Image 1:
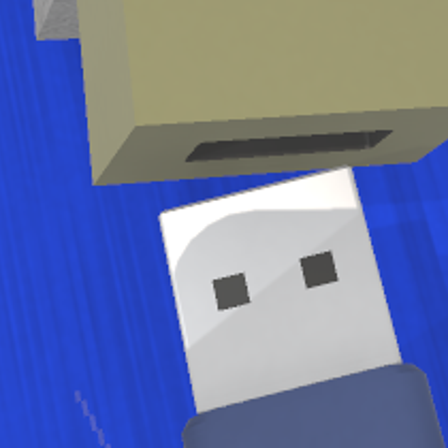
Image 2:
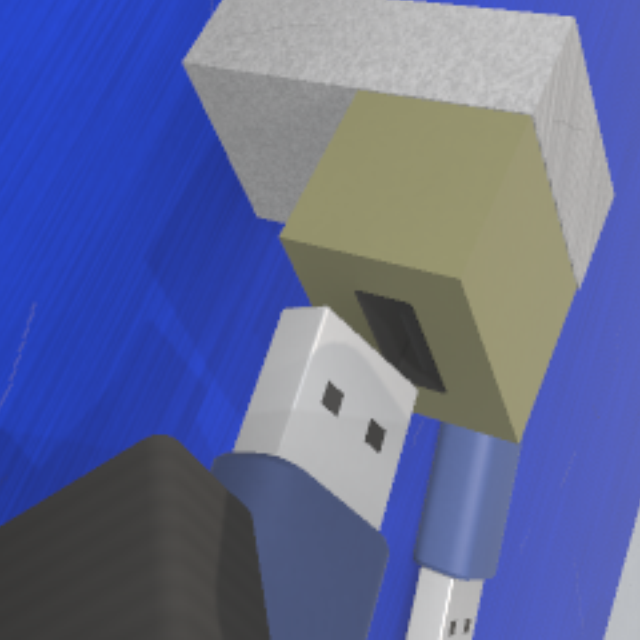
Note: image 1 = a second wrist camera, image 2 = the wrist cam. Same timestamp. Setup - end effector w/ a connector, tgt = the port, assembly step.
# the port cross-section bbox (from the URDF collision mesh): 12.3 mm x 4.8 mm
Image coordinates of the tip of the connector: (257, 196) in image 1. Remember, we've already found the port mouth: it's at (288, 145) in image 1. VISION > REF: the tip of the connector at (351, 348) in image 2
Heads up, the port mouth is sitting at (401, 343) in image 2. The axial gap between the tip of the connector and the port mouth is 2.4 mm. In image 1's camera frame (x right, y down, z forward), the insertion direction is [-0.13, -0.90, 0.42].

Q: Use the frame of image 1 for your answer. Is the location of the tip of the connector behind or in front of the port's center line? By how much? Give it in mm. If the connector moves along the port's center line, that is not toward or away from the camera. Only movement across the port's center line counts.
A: Behind, 2.1 mm

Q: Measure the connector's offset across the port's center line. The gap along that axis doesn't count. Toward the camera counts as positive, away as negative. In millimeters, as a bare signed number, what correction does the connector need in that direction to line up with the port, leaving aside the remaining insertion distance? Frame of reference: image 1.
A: 2.1

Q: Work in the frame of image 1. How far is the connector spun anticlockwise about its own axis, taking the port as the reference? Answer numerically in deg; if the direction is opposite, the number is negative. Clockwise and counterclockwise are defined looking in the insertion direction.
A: 20

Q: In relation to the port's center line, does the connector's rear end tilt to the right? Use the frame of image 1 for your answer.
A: Yes

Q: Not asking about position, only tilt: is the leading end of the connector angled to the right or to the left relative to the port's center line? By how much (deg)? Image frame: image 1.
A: Left, 5°

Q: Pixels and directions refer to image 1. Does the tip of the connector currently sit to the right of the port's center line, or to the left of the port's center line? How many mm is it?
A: Left, 2.3 mm

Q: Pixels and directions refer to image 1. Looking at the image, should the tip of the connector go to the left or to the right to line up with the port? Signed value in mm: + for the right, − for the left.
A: 2.3

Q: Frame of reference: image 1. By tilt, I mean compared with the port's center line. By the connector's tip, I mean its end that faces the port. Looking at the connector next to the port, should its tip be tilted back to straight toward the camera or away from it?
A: Its tip should be tilted back toward the camera.

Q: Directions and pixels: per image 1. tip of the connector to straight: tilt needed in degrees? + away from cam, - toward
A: -5°

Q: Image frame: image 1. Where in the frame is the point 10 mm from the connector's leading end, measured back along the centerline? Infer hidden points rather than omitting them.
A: (295, 362)

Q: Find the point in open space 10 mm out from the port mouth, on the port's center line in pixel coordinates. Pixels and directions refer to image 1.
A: (312, 315)

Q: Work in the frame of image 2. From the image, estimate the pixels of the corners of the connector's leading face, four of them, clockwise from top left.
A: (282, 306), (328, 303), (420, 388), (373, 388)

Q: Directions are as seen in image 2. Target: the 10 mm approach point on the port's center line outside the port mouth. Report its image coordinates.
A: (349, 458)

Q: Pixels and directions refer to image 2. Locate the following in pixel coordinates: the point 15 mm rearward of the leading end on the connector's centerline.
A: (291, 540)

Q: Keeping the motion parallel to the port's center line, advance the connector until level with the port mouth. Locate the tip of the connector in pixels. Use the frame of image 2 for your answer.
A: (363, 322)

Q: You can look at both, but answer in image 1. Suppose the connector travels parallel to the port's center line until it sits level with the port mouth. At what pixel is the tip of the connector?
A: (252, 158)

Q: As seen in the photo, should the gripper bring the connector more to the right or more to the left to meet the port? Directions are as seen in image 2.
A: It should bring it more to the right.

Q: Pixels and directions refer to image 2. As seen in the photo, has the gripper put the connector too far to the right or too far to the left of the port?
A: It has put it too far to the left.

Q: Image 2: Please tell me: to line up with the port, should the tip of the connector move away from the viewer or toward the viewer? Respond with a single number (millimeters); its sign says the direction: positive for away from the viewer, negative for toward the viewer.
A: 0.2

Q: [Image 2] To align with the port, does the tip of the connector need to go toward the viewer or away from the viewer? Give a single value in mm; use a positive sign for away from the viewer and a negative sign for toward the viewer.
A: 0.2
